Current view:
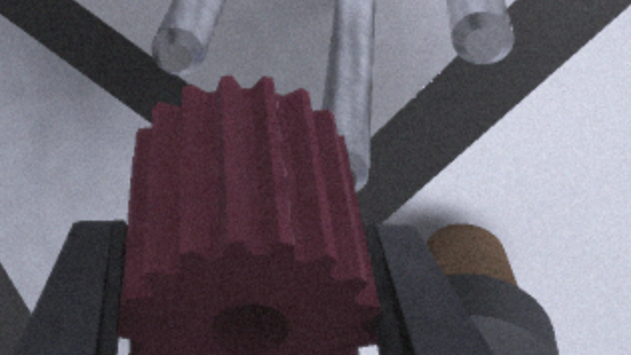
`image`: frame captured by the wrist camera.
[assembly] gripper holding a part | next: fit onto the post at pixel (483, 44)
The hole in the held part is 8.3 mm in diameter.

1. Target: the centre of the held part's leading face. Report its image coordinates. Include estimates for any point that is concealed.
[239, 157]

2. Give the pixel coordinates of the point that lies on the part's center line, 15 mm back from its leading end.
[245, 260]

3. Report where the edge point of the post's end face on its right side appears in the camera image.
[502, 46]

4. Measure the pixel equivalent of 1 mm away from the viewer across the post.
6.8

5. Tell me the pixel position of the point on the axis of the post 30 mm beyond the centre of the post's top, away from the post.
[513, 205]

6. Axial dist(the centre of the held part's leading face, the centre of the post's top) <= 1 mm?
no

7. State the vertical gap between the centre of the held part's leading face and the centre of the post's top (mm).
13.4

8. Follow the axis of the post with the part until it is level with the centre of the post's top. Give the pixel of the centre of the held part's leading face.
[254, 96]

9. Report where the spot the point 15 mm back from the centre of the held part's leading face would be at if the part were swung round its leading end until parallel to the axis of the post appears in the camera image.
[216, 244]

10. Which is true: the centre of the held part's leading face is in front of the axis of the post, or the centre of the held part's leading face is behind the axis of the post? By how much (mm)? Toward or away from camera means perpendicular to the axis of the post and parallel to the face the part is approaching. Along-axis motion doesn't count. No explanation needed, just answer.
11.4 mm behind

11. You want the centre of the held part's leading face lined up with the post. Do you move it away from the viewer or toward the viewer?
toward

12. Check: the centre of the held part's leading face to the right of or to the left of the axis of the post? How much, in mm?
29.6 mm left

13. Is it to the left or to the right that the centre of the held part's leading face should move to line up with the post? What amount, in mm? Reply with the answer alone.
29.6 mm right

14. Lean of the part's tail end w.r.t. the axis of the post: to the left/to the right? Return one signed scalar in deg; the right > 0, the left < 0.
12

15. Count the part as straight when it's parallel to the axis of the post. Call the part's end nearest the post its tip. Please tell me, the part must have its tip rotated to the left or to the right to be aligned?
To the right.

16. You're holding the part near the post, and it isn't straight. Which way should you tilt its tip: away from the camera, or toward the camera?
away

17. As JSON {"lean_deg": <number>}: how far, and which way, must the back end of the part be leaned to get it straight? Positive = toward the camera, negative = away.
{"lean_deg": 8}
